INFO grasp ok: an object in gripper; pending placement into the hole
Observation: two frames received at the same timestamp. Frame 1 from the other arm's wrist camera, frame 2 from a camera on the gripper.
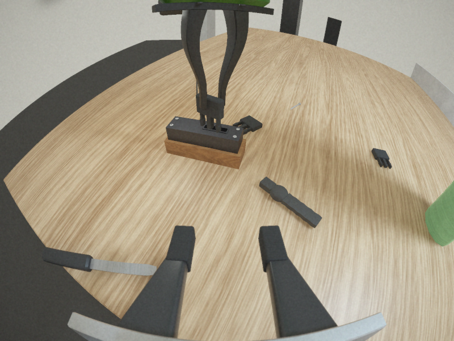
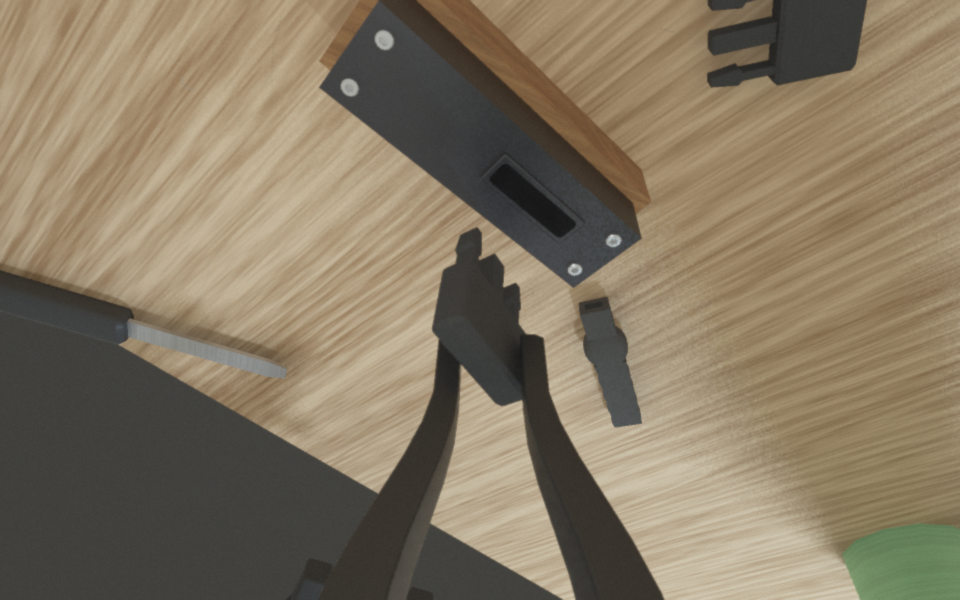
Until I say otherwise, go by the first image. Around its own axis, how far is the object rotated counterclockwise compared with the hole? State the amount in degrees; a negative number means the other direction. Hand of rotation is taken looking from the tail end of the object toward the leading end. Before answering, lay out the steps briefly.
Across its leading end, its midline runs from (202, 124) to (219, 131)
Matched to the hole, that would run from (200, 126) to (221, 129)
So it's rolled about 18° clockwise
=> -18
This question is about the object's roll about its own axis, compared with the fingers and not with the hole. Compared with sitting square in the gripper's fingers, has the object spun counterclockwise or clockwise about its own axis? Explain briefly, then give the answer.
Across its leading end, its midline runs from (202, 124) to (219, 131)
Square in the fingers, that would run from (206, 122) to (214, 134)
So it's rolled about 31° counterclockwise
=> counterclockwise
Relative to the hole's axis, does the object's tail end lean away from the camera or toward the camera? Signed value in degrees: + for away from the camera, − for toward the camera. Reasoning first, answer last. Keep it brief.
If it were straight, the object would be seen about 54° from end-on
It's seen about 54° from end-on
Its tail end leans 54 - 54 = 0°
=> 0
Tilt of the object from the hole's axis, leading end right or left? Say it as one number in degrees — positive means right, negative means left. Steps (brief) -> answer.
Leading end at (210, 128)
30 mm back along its center line: (209, 102)
If it were straight, that would be at (209, 102)
The difference has a component of 0.0 px left
At about 1.05 px/mm, that's 0.0 / 1.05 = 0.0 mm
Its tail end leans asin(0.0 / 30) = 0° that way
=> 0
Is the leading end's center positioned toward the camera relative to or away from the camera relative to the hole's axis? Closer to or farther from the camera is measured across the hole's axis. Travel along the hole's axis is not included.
toward
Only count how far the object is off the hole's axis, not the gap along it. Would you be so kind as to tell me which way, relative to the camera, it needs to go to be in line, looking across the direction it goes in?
Away from the camera
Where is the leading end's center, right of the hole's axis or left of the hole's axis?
left
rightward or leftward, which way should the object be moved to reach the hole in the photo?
rightward
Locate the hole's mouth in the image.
(215, 128)
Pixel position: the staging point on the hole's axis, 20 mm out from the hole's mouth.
(215, 113)
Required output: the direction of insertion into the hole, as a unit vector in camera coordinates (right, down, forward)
[-0.02, 0.67, 0.74]
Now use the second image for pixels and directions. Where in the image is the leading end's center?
(491, 262)
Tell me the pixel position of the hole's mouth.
(533, 202)
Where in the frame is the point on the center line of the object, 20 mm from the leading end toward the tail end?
(486, 314)
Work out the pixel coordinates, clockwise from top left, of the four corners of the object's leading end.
(459, 234), (477, 226), (520, 288), (503, 295)
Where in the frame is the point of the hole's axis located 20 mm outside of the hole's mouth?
(534, 247)
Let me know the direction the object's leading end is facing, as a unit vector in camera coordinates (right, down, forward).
[0.07, -0.66, 0.75]
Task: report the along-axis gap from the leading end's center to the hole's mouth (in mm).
11.3
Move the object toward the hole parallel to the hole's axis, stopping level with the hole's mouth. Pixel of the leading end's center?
(493, 237)
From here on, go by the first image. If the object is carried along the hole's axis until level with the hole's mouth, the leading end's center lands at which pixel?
(210, 136)
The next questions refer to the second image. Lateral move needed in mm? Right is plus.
10.5 mm
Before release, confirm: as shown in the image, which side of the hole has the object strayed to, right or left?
Left
